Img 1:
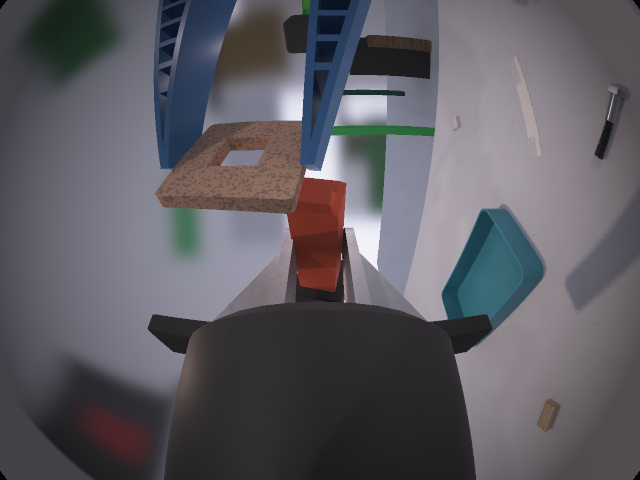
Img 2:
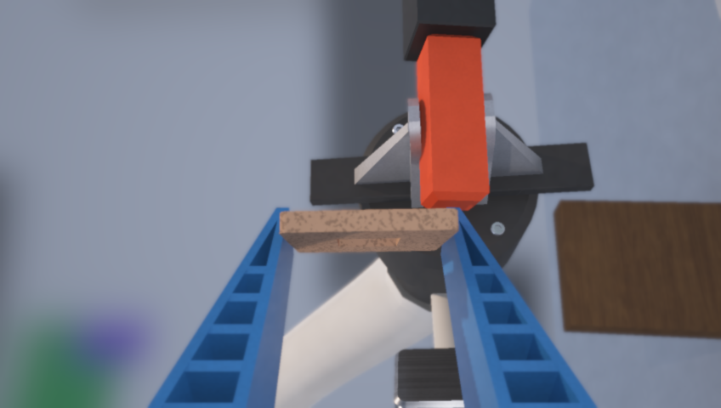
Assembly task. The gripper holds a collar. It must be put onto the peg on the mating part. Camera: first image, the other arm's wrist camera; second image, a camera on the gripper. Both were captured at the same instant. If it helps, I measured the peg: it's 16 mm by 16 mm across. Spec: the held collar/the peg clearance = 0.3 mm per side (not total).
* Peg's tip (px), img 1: (317, 190)
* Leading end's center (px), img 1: (243, 163)
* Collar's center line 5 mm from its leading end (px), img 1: (240, 151)
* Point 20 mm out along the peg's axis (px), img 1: (315, 131)
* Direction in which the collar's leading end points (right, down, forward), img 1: [0.01, 0.61, 0.80]
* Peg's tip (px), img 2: (453, 205)
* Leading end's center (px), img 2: (367, 224)
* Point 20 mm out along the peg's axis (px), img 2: (456, 274)
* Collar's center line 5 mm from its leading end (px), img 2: (368, 242)
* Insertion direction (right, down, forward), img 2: [0.00, -0.97, 0.23]
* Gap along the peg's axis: 6.5 mm
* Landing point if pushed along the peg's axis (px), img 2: (367, 201)
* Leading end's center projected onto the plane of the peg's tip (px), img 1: (247, 179)
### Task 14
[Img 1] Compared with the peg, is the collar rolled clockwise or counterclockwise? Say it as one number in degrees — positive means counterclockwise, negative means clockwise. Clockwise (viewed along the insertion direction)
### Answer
+6
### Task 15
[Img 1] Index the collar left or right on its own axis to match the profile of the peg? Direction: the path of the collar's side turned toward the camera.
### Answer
Left
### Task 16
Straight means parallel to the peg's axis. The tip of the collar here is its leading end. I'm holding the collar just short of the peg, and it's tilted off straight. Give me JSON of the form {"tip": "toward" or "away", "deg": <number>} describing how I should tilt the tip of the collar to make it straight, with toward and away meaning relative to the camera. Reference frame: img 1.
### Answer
{"tip": "toward", "deg": 2}
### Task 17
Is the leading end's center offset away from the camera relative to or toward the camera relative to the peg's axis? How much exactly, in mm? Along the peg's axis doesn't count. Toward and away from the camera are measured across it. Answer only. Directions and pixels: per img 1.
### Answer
Away, 12.8 mm
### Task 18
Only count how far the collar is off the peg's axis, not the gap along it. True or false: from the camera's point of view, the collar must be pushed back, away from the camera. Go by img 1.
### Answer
False
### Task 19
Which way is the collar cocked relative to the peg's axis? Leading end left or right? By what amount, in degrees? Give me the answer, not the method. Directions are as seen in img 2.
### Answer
Left, 1 deg
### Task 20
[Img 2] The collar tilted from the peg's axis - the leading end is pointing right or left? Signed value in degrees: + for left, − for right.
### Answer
+1
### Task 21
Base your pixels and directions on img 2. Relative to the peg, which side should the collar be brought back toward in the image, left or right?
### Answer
Right
